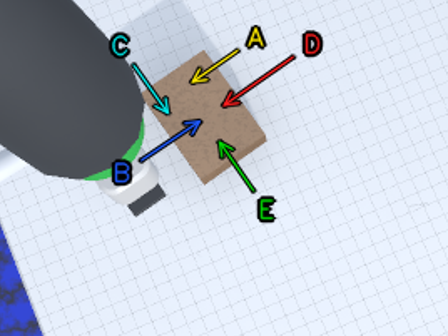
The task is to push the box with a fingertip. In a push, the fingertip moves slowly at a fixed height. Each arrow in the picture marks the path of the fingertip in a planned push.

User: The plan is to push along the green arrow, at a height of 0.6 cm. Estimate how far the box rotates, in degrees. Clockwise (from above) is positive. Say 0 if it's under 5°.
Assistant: 0
